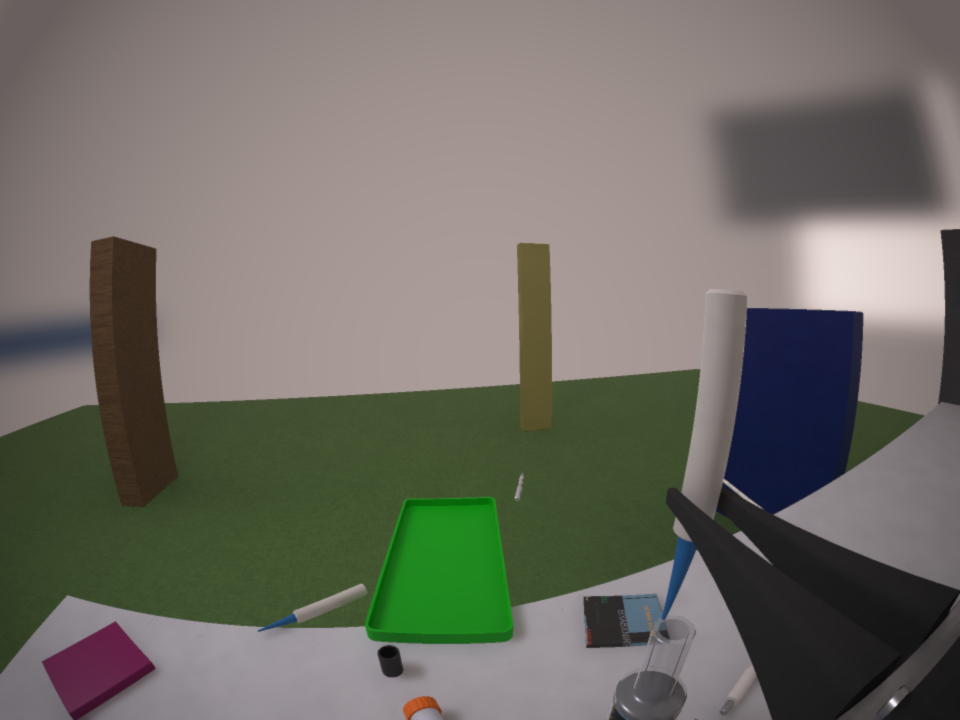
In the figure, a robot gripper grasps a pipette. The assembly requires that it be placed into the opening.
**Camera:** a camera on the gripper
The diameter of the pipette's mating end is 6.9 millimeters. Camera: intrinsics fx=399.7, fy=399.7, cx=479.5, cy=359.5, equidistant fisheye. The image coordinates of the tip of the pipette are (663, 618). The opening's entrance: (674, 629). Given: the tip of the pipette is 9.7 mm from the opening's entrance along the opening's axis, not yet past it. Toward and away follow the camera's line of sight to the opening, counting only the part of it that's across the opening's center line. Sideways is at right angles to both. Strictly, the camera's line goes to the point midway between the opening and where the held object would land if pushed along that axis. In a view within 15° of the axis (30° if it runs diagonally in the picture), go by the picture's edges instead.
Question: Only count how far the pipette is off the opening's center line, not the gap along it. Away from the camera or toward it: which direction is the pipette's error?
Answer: Toward the camera.

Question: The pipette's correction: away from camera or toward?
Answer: Away from the camera.

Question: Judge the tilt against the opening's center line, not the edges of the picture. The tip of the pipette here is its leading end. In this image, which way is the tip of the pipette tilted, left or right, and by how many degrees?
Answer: Left, 3 degrees

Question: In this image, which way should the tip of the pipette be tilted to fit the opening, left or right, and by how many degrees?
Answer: Right, 3 degrees

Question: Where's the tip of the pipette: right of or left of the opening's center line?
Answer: Left

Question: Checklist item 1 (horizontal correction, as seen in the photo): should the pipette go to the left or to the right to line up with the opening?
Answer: Right
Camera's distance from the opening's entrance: 15.2 cm
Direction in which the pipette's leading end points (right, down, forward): [-0.02, 0.99, 0.15]
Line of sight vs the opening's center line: 47°
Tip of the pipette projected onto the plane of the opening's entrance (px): (657, 638)
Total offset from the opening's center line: 8 mm
